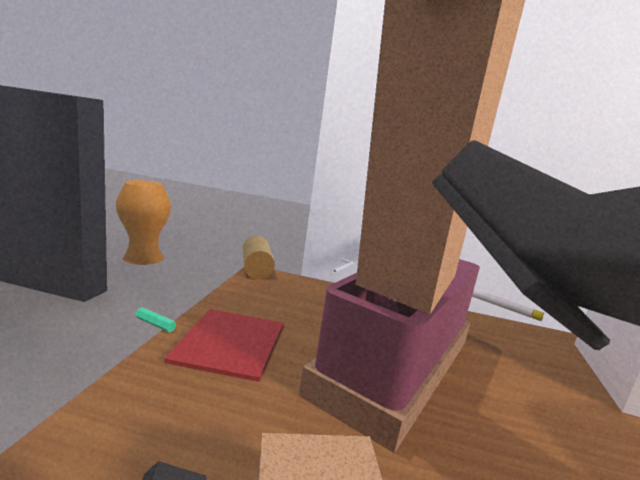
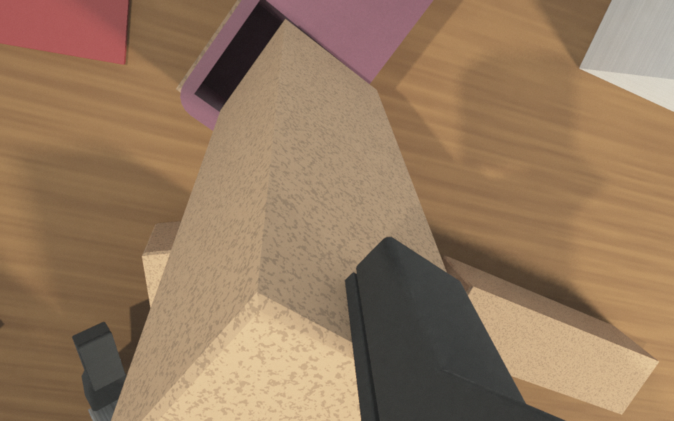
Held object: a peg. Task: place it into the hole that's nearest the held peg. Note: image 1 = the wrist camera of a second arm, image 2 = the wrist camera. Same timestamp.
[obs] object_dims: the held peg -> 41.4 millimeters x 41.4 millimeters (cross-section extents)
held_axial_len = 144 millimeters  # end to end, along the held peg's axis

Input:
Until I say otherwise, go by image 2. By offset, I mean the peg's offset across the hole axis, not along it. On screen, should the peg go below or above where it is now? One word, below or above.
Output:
above

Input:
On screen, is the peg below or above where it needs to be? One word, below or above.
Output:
below

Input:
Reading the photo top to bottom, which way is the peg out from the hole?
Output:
Toward the bottom

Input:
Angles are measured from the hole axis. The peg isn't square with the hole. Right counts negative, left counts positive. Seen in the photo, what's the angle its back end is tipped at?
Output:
6°

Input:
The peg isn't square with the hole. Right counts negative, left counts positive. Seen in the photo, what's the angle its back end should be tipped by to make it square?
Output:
-6°

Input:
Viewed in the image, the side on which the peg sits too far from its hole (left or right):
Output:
Right

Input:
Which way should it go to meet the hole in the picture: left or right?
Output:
Left

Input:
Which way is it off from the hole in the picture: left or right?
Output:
Right

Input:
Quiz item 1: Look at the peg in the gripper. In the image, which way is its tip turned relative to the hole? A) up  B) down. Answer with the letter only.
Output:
A

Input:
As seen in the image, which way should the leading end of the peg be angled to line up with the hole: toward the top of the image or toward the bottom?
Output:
bottom
